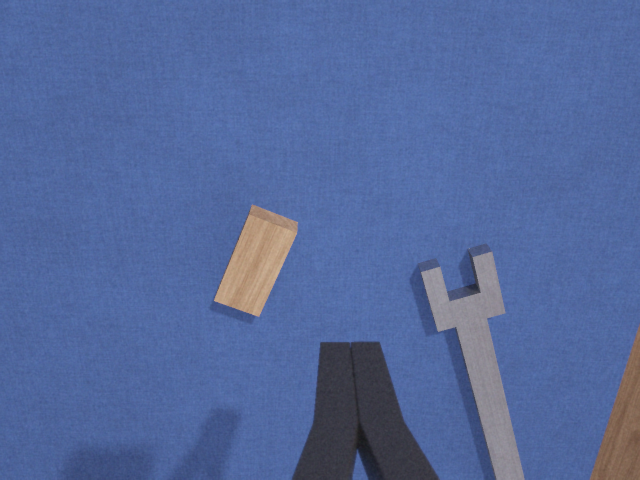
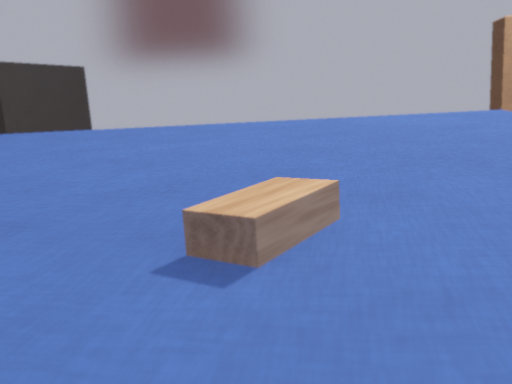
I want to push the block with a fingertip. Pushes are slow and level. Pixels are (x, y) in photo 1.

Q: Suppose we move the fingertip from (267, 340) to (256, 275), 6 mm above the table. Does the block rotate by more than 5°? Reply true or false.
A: false

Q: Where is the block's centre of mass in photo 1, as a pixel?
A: (255, 261)
